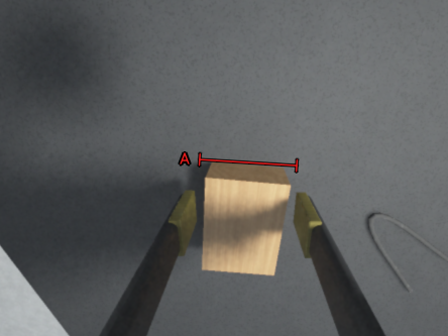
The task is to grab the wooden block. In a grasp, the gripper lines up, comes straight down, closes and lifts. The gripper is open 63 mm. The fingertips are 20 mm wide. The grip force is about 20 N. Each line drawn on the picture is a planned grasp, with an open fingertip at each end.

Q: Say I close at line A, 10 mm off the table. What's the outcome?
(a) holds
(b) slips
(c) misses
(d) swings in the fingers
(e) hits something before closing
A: a
